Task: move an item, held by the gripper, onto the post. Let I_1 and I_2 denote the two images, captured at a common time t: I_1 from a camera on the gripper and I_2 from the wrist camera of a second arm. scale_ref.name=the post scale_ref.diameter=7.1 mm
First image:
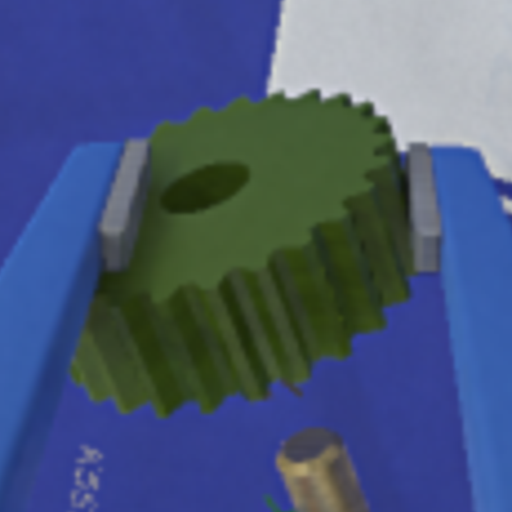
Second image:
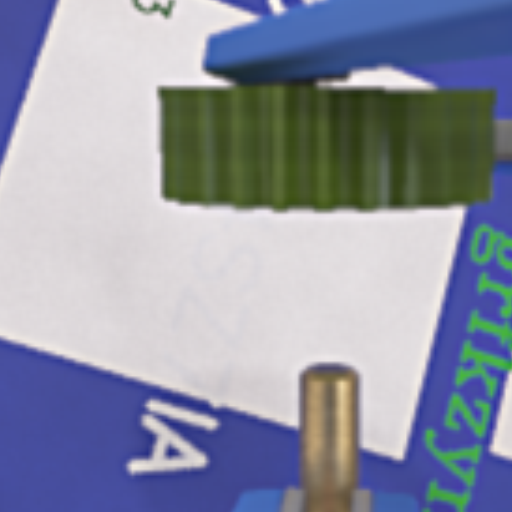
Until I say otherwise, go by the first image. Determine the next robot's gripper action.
It's lined up and straight, so guide it straight on.
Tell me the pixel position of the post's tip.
(307, 444)
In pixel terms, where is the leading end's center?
(246, 290)
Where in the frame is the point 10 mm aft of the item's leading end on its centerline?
(211, 203)
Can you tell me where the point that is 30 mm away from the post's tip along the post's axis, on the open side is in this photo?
(209, 196)
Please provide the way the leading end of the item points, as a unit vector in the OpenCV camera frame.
[0.29, 0.86, 0.41]
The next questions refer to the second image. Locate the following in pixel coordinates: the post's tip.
(329, 367)
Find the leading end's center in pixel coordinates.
(328, 197)
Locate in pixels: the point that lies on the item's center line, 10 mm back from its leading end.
(328, 104)
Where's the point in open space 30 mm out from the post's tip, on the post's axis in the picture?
(328, 96)
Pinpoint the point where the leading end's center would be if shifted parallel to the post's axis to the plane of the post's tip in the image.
(328, 367)
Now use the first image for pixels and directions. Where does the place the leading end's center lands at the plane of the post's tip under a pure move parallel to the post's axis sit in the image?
(306, 444)
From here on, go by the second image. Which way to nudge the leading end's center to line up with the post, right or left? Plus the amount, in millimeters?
right, 0.1 mm
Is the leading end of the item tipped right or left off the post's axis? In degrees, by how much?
right, 0.1 deg
